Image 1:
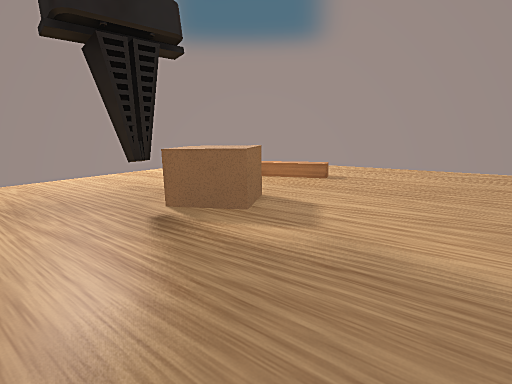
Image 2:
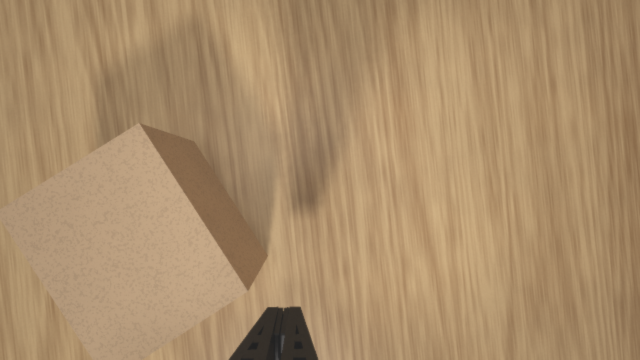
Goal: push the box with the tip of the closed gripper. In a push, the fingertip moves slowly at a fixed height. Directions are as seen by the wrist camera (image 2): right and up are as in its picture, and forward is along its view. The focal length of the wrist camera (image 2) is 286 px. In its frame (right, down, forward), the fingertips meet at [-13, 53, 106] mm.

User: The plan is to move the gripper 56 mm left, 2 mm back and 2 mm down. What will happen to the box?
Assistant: It slides, and turns clockwise by about 25° (seen from above).

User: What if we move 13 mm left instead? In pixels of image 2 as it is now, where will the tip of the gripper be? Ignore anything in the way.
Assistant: [249, 322]

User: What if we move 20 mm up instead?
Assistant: [284, 267]

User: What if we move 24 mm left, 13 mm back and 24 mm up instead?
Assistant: [204, 266]

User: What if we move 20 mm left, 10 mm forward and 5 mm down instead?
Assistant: [237, 321]
